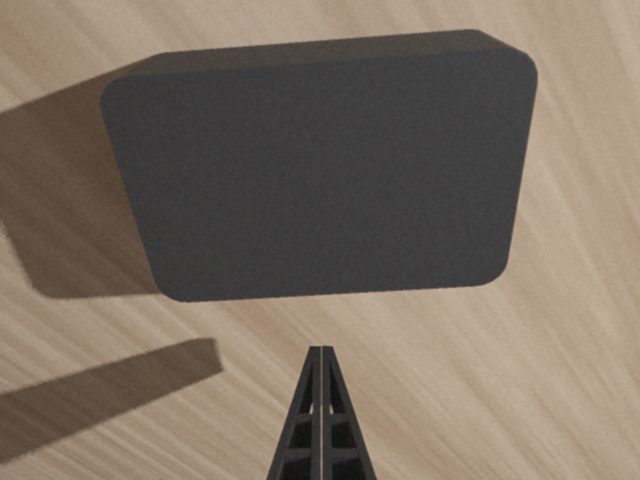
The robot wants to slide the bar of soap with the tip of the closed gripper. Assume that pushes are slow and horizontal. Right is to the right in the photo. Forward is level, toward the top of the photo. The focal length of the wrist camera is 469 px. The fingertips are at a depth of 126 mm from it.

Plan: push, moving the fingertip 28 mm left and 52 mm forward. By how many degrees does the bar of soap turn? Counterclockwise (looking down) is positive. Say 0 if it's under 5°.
-37

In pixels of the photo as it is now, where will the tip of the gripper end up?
[189, 188]

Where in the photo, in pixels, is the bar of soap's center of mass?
[322, 172]

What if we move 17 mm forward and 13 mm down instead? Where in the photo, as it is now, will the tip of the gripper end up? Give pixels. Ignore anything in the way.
[321, 283]

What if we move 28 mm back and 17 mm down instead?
[321, 386]

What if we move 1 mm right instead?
[324, 365]

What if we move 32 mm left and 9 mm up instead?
[194, 392]

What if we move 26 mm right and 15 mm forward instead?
[424, 322]
